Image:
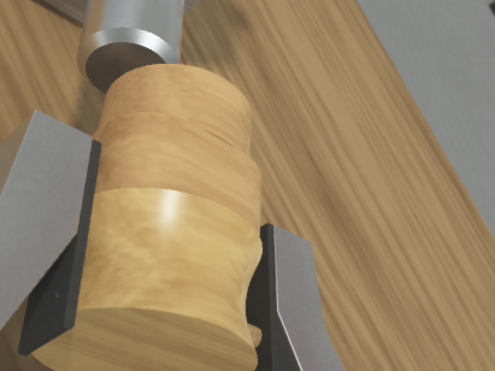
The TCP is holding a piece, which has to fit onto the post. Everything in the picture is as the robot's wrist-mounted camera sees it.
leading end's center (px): (178, 113)
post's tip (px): (127, 72)
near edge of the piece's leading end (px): (185, 63)
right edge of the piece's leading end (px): (250, 124)
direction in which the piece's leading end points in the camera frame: [0.04, -0.79, 0.62]

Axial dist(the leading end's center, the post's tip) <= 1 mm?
no
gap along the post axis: 13 mm
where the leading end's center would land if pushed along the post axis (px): (181, 63)

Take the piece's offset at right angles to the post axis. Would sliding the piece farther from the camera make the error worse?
No

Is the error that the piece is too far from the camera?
No

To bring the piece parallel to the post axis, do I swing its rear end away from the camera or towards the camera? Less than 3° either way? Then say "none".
none

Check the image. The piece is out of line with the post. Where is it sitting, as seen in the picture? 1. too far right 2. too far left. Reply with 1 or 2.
1

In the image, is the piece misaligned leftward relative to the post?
No
